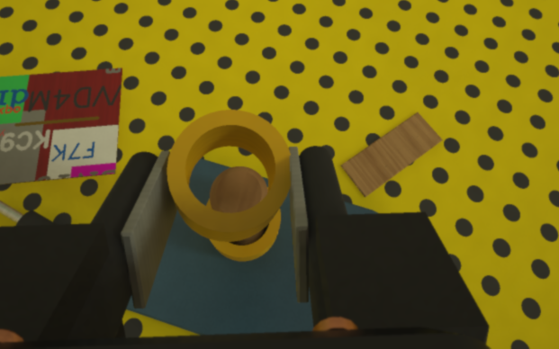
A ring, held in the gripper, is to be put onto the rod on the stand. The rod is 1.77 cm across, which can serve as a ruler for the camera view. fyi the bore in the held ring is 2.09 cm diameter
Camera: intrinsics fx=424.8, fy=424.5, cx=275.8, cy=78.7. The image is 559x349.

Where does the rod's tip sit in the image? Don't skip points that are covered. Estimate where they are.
[238, 193]

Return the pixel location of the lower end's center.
[229, 183]

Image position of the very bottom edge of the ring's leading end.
[226, 241]

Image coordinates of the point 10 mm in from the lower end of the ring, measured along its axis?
[230, 173]

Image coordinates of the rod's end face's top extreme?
[239, 170]

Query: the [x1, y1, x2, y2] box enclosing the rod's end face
[215, 170, 261, 216]

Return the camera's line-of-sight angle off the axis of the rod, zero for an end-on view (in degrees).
13

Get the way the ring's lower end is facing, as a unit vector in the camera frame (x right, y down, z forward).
[-0.12, 0.47, 0.87]

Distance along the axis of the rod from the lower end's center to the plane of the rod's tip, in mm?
Hard to tell when looking along the axis: roughly 13 to 27 mm. A side view would settle it.

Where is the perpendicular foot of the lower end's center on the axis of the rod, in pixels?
[236, 179]

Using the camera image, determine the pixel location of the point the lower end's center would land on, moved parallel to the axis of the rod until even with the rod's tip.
[232, 197]

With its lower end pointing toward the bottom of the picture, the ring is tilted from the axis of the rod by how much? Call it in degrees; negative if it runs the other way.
0

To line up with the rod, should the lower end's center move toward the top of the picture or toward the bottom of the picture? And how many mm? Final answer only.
1.2 mm up
